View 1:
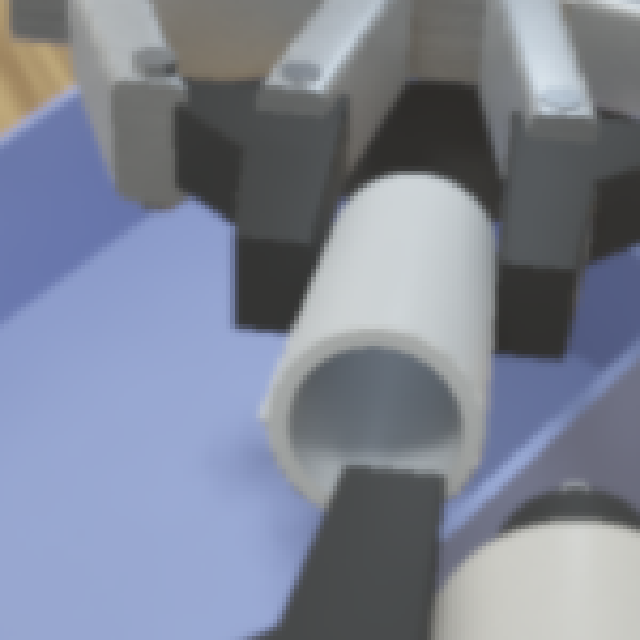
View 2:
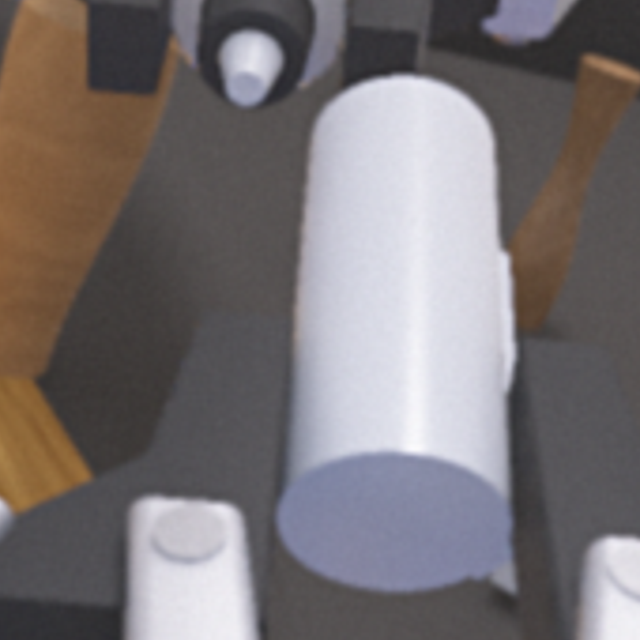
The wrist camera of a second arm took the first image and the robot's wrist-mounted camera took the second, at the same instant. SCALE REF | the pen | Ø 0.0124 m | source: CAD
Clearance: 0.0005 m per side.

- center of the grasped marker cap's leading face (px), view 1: (375, 428)
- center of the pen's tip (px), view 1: (575, 505)
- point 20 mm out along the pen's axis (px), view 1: (574, 365)
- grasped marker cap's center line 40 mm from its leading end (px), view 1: (412, 261)
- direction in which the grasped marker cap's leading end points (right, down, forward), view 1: [-0.04, 0.36, -0.93]
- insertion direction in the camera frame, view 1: [-0.05, 0.49, -0.87]
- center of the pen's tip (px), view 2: (246, 88)
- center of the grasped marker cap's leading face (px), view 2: (402, 147)
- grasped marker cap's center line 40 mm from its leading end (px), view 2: (394, 503)
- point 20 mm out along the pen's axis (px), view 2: (226, 203)
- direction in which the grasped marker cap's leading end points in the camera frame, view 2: [0.05, -0.66, 0.75]
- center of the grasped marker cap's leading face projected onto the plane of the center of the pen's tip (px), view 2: (401, 104)
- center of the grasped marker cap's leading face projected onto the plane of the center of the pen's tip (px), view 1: (364, 487)

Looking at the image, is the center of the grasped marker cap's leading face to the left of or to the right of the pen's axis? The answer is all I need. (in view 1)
left

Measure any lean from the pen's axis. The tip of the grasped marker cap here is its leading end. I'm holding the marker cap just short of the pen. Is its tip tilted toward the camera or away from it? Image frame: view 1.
Toward the camera.

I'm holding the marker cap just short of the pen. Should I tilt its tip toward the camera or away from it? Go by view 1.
Away from the camera.
